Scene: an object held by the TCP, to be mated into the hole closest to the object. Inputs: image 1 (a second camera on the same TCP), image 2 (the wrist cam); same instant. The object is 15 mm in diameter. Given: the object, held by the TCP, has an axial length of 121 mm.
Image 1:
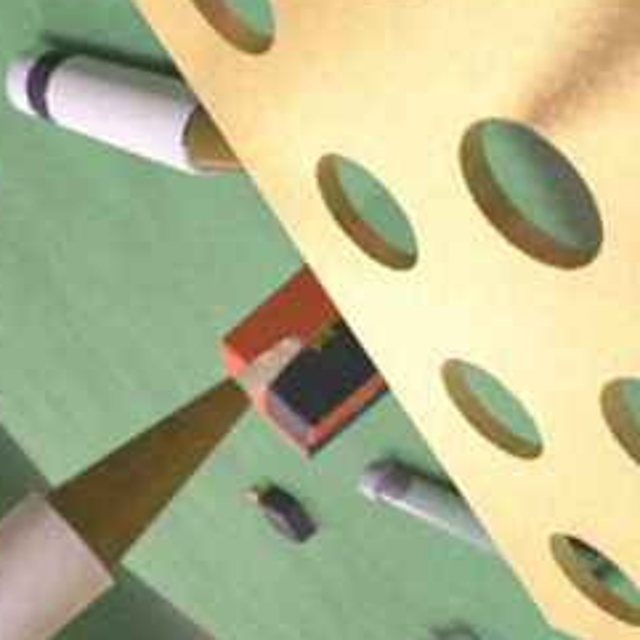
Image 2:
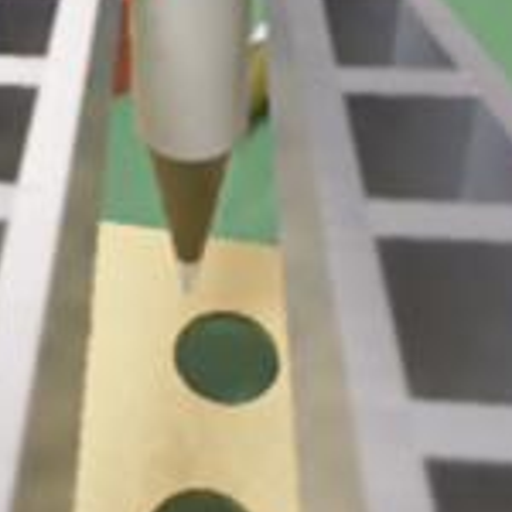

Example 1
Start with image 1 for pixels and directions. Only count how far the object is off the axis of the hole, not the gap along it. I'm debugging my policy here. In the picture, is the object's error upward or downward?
Downward

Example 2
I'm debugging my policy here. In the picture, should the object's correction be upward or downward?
Upward

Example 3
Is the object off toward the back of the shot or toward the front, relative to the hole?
Toward the back
